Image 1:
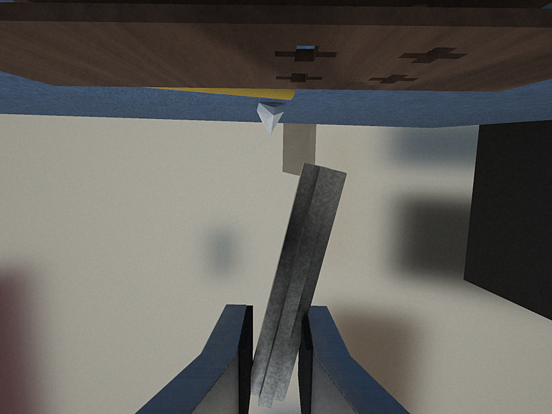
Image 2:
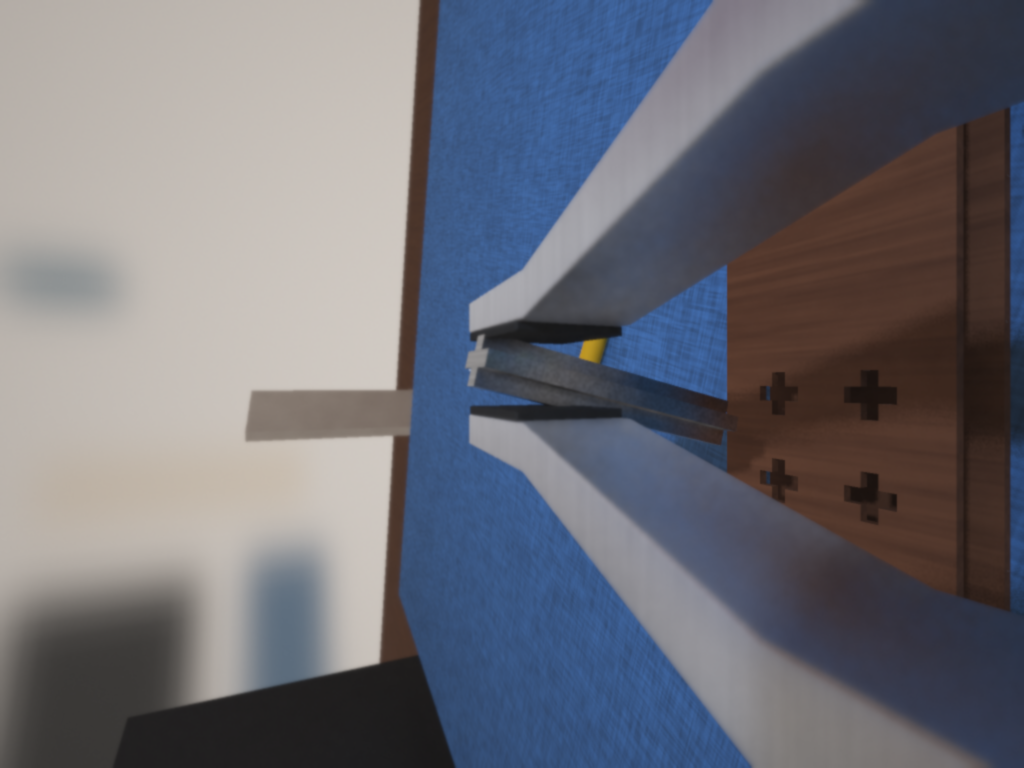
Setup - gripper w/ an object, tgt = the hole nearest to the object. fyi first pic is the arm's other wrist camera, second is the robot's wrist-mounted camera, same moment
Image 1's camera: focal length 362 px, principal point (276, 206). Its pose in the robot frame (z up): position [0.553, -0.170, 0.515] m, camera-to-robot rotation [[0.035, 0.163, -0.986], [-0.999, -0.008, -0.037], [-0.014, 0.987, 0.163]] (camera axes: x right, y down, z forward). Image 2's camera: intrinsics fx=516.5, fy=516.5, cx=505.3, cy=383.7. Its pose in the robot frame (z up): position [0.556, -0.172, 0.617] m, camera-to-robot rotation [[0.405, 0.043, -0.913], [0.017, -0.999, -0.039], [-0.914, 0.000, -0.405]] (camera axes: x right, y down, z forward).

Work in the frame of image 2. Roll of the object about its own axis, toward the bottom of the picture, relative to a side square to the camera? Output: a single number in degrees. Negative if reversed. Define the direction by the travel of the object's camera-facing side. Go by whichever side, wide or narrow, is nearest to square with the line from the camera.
-8
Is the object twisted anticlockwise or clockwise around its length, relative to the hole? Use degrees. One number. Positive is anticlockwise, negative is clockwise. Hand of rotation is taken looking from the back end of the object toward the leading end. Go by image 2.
0
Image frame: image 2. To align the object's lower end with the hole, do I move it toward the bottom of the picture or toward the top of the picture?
Up
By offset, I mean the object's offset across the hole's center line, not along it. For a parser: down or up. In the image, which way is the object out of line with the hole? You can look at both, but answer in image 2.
down
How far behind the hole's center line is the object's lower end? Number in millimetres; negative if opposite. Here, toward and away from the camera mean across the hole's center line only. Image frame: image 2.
-0.3
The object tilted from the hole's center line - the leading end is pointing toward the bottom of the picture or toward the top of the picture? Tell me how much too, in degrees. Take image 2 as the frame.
13° down
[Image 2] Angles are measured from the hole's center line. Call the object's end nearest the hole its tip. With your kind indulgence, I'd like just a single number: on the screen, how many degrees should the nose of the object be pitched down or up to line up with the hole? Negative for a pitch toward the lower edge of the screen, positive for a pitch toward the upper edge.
+13°
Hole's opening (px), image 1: (299, 78)
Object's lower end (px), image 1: (324, 167)
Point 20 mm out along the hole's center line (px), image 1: (297, 162)
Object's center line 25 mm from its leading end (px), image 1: (299, 262)
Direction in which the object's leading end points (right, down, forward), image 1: [0.24, -0.96, -0.16]
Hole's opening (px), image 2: (778, 393)
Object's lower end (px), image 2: (719, 422)
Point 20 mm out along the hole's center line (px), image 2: (720, 394)
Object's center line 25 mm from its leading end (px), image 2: (636, 400)
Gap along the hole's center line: 21.2 mm
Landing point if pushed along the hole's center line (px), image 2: (780, 420)
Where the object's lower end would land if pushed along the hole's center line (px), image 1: (327, 77)
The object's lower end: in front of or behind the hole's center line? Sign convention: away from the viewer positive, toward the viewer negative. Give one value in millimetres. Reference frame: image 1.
-0.1
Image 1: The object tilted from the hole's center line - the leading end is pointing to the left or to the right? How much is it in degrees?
13° right
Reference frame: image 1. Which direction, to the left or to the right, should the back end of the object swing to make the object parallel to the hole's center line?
Right
